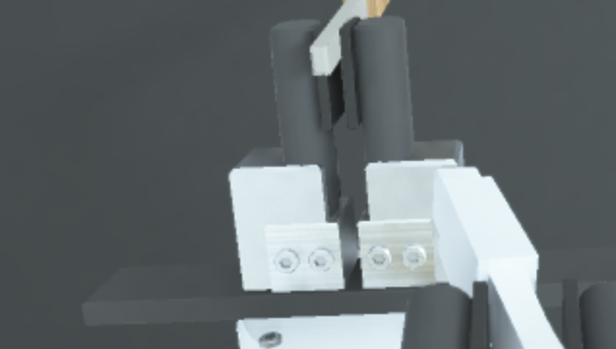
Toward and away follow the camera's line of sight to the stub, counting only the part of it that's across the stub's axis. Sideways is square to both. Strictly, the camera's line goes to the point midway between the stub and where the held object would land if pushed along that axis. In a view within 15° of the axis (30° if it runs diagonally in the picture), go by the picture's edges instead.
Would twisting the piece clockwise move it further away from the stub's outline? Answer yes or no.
Yes
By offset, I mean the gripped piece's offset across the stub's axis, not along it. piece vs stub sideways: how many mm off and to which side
36 mm, right
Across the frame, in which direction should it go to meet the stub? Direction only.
left
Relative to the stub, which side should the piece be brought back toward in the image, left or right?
Left
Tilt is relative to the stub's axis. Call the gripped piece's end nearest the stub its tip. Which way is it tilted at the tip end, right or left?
left
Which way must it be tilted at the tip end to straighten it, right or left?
right
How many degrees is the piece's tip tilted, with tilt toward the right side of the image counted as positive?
-13.9°
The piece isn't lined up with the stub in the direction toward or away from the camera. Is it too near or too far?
Too far
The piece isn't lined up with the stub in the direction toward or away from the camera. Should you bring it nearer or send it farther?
Nearer
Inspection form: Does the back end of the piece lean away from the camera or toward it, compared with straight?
The back end leans 6.7° toward the camera.
